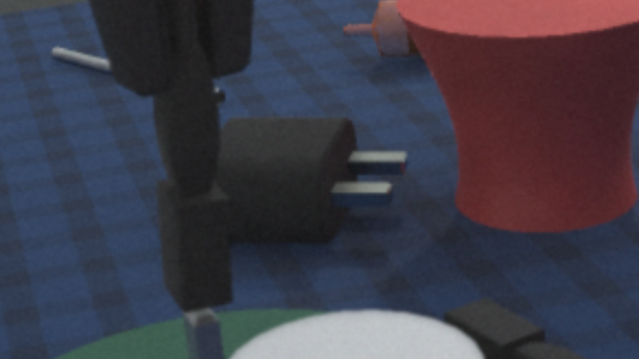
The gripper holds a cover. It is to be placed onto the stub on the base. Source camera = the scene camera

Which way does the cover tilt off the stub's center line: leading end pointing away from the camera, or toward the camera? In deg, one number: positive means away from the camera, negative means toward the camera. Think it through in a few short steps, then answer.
If it were straight, the cover would be seen about 65° from end-on
It's seen about 60° from end-on
Its tail end leans 65 - 60 = 5° toward the camera, so its leading end points away from the camera
Final answer: 5
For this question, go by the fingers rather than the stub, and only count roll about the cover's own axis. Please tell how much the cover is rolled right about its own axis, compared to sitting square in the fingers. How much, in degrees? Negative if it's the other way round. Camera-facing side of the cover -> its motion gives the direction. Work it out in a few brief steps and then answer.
Across its leading end, its midline runs from (172, 299) to (223, 288)
Square in the fingers, that would run from (174, 301) to (221, 286)
So it's rolled about 9° left
Final answer: -9
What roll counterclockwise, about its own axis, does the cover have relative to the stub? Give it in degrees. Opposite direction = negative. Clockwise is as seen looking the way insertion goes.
1
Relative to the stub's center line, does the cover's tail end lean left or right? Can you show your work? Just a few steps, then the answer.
Leading end at (198, 293)
50 mm back along its center line: (180, 26)
If it were straight, that would be at (164, 20)
The difference has a component of 14.9 px right
At about 6.11 px/mm, that's 14.9 / 6.11 = 2.4 mm
Its tail end leans asin(2.4 / 50) = 3° that way, so its leading end points left
Final answer: Right
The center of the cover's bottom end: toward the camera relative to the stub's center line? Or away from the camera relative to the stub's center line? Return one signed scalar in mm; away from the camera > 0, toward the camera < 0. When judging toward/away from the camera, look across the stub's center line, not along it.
0.0
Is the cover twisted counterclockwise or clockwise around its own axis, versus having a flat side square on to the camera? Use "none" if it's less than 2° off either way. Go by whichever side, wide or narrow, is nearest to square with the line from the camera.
Counterclockwise
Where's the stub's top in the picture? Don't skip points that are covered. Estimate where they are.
(200, 310)
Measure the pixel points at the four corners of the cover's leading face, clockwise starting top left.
(162, 284), (212, 273), (234, 303), (183, 315)
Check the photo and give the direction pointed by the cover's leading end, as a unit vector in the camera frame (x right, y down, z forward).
[0.04, 0.90, 0.42]
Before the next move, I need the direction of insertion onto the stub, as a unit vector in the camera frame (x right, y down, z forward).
[0.10, 0.93, 0.35]
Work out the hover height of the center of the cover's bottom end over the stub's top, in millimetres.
3.2
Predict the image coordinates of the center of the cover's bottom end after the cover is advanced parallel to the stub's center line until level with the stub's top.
(200, 310)
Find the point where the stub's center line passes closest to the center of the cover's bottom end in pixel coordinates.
(198, 293)
